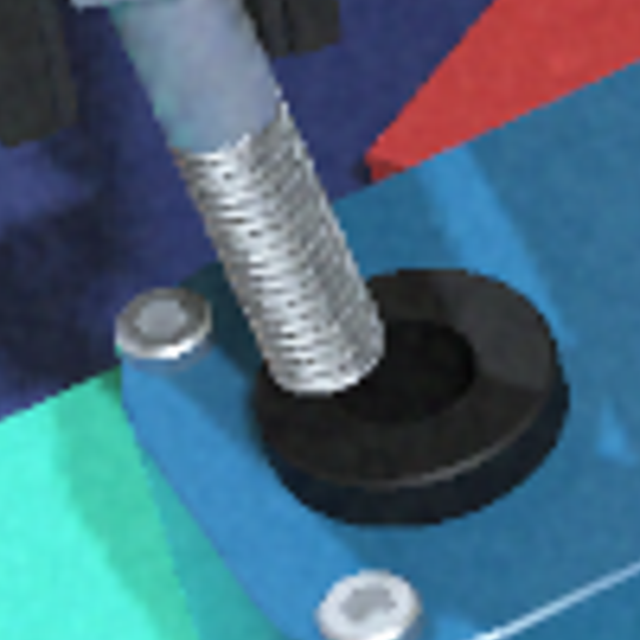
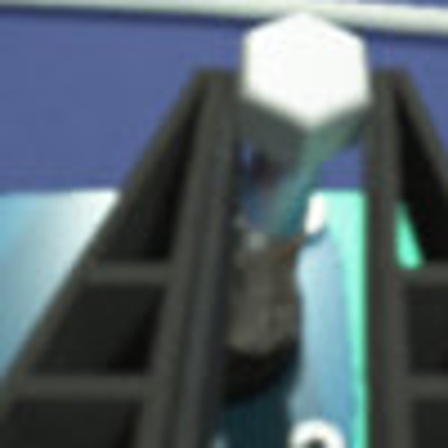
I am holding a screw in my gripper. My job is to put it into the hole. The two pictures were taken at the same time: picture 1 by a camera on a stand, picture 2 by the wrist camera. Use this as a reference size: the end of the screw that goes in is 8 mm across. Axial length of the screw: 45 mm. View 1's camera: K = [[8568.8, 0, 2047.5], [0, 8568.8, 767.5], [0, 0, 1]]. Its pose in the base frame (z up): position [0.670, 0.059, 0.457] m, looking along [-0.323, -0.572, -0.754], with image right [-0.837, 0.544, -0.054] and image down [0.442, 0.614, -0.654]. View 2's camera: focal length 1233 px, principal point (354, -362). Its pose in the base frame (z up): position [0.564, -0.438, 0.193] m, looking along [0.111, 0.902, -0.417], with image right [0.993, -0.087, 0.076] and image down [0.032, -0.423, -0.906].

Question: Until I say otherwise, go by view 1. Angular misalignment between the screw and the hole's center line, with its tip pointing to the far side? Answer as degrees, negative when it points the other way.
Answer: -4.2
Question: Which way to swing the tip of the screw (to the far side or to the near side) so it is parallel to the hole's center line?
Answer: far side
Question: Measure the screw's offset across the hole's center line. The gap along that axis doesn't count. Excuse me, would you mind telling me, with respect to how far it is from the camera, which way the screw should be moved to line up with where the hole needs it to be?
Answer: Nearer the camera
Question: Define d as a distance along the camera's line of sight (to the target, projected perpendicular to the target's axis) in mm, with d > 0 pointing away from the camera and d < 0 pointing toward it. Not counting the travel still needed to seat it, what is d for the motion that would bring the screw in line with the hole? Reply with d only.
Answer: -2.2
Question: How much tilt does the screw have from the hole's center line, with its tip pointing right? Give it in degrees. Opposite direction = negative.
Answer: 5.6
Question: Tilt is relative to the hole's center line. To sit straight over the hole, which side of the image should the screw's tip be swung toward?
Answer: Left
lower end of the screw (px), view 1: (329, 355)
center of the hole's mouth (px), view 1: (404, 372)
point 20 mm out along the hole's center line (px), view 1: (342, 155)
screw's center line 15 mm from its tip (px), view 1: (256, 189)
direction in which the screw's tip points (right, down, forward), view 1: [0.17, 0.67, 0.72]
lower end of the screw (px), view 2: (253, 321)
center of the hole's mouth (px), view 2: (222, 304)
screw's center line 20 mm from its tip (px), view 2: (275, 215)
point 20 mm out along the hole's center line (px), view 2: (228, 185)
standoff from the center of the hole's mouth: 1.2 mm
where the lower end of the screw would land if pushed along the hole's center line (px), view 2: (253, 328)
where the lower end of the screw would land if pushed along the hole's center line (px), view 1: (333, 367)
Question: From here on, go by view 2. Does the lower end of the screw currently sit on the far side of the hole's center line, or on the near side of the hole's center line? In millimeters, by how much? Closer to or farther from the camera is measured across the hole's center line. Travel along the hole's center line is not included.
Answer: 3.0 mm to the near side
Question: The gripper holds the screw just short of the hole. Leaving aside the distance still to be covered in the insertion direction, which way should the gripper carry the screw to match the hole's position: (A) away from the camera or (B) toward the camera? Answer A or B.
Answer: A
